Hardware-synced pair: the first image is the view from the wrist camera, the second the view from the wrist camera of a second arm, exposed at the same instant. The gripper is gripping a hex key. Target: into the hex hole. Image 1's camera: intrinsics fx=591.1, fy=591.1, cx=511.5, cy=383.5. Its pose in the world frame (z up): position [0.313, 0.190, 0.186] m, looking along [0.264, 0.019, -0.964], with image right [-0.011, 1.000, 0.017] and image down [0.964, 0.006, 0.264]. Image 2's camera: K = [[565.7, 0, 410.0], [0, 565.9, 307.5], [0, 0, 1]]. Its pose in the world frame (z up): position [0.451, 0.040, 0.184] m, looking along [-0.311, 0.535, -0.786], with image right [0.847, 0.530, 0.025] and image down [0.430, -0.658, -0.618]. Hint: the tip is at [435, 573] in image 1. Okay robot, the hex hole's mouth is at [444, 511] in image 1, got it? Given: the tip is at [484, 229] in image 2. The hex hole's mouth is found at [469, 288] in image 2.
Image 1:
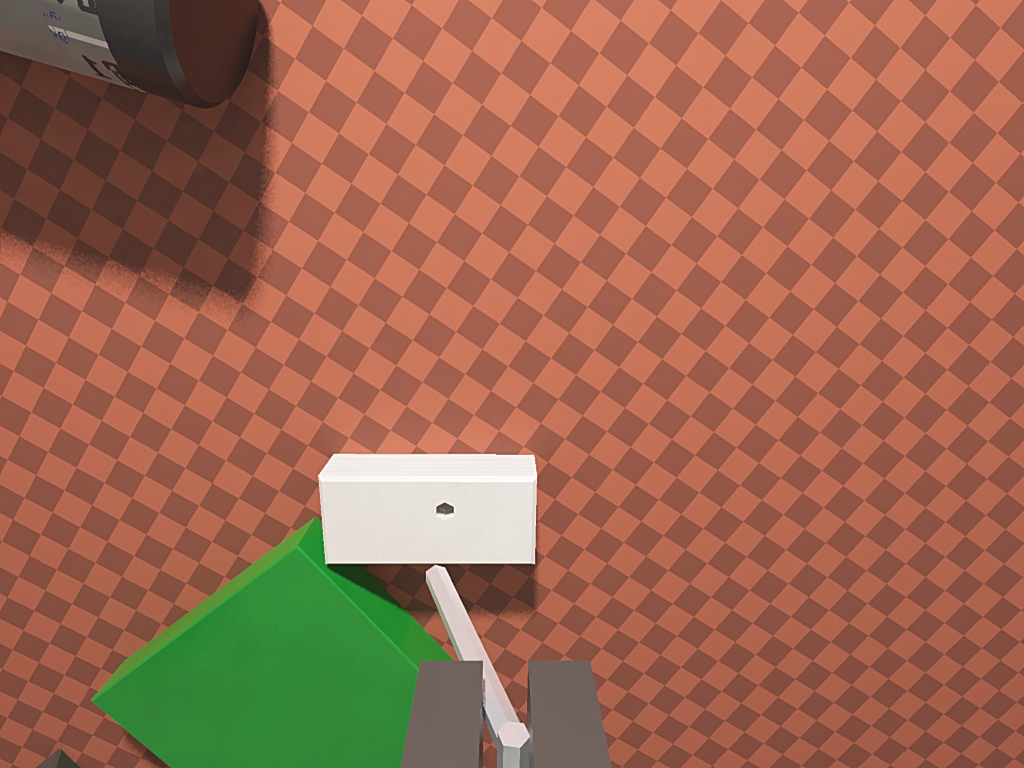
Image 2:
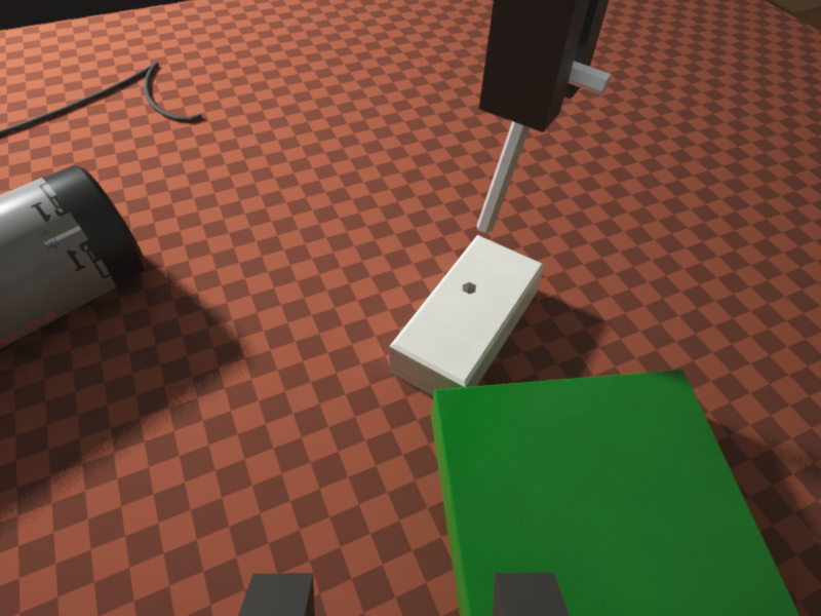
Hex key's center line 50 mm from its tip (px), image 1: [503, 725]
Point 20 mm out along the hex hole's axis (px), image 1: [438, 545]
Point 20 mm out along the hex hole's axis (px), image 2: [475, 251]
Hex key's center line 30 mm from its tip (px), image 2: [513, 145]
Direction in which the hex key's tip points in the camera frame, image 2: [-0.24, 0.80, 0.55]
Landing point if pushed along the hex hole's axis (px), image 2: [473, 289]
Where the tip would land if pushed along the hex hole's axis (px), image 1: [446, 516]

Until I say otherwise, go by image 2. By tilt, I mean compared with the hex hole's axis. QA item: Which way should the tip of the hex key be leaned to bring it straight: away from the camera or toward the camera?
The tip should be leaned 18.9° away from the camera.

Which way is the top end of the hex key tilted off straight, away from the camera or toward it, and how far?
Away from the camera, 18.9 degrees

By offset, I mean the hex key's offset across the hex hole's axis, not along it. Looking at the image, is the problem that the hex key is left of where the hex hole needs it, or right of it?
It's right of it.

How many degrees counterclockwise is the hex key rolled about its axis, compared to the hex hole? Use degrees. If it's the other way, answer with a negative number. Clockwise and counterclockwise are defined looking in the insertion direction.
0.0

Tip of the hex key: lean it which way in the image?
Right

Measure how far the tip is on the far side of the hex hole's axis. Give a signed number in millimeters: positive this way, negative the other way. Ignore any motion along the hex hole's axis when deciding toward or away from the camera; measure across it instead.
-0.3

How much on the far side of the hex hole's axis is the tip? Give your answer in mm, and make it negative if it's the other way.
-0.3
